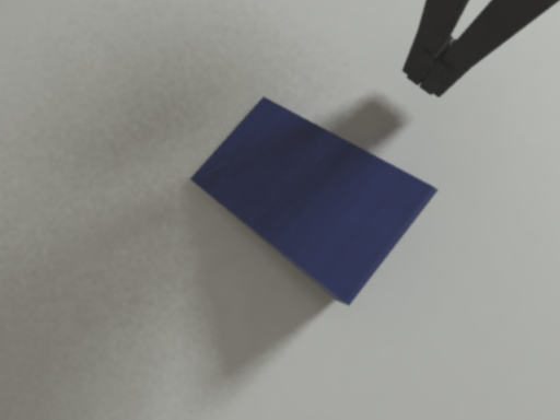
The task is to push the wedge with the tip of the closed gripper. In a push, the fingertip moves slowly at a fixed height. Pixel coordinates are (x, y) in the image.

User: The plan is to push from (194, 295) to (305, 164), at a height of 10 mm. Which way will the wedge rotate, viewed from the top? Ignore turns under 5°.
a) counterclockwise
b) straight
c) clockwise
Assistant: c
